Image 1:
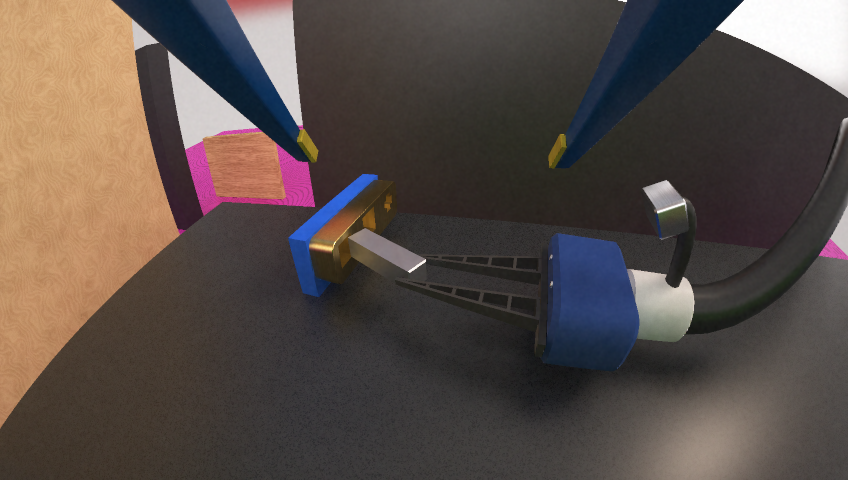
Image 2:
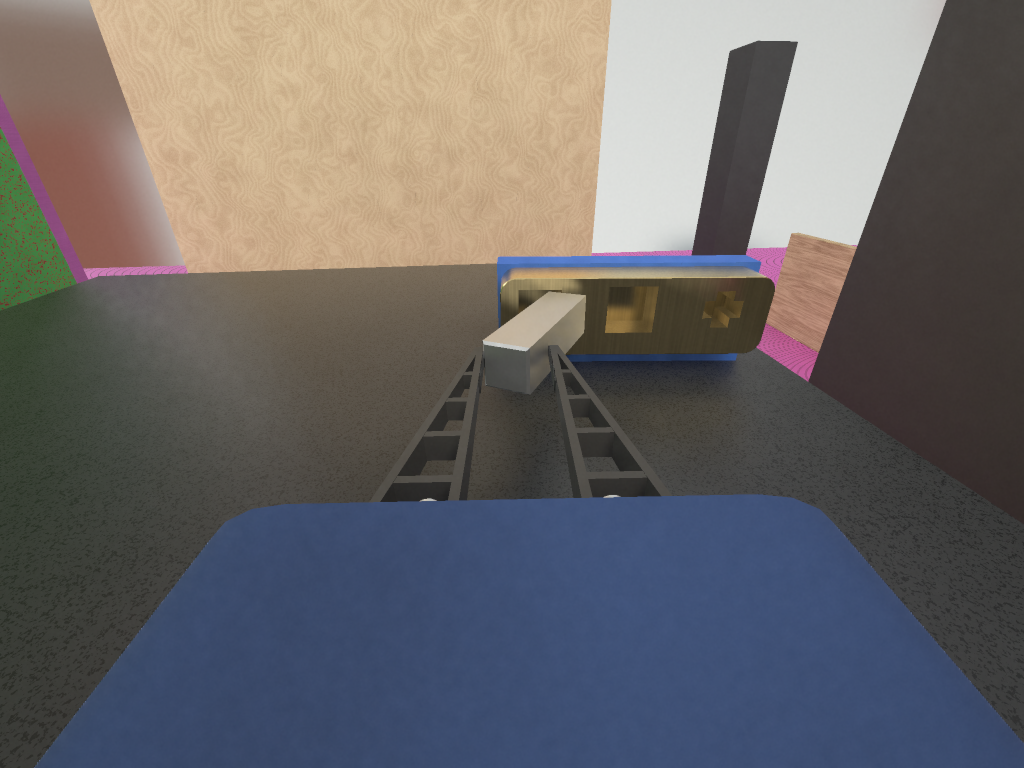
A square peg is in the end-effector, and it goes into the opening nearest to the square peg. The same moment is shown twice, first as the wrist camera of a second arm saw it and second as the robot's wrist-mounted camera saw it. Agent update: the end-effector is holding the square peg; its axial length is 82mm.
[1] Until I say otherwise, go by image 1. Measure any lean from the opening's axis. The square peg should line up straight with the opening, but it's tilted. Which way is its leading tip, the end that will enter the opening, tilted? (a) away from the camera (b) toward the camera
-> a
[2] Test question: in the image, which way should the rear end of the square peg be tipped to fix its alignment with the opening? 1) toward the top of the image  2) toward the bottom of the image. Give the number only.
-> 1
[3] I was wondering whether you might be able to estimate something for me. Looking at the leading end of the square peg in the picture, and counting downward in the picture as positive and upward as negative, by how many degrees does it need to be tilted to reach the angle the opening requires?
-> +15°
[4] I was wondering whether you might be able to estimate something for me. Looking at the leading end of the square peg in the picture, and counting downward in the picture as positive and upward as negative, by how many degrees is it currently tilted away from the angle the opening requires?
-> -15°
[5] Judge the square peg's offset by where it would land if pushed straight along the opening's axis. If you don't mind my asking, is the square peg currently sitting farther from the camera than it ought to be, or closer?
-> farther
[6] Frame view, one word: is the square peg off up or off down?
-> up
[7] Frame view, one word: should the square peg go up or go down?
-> down
